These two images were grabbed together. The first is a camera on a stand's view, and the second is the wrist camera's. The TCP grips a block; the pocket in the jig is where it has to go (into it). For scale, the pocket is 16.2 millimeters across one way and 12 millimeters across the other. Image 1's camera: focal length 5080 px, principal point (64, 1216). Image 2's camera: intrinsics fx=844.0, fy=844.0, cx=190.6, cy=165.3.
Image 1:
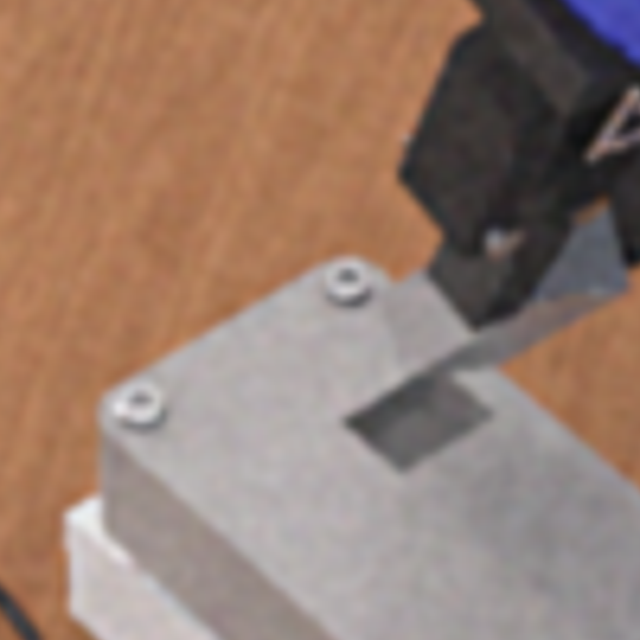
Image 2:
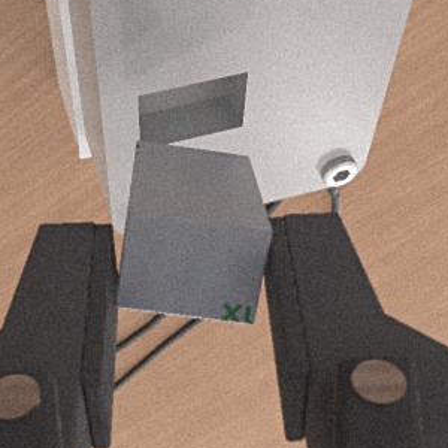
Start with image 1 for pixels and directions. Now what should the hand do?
Tilt the block's back end 34 degrees to the left and 17 degrees further from the camera, pivoting on its tip. Twist it 14 degrees anticlockwise, as seen from its back end. Move the block 2 mm to the left and 5 mm nearer to the camera. Then guide it straight in.

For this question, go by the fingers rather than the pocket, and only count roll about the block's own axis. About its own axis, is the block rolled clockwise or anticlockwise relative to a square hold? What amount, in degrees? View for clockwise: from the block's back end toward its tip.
Clockwise, 11 degrees
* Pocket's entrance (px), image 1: (418, 418)
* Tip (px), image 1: (437, 332)
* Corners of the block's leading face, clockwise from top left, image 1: (377, 295), (471, 284), (496, 368), (402, 380)
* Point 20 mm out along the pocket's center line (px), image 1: (426, 306)
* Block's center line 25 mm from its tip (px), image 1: (557, 260)
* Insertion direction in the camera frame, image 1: [0.01, 0.57, 0.82]
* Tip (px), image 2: (186, 185)
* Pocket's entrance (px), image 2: (192, 112)
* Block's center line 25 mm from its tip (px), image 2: (191, 259)
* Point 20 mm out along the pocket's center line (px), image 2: (238, 221)
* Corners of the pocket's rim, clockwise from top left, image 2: (137, 95), (248, 71), (242, 126), (140, 150)
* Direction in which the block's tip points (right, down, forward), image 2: [-0.03, -0.30, 0.95]
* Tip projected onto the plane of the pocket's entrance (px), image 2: (164, 128)
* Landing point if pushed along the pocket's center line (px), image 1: (432, 393)
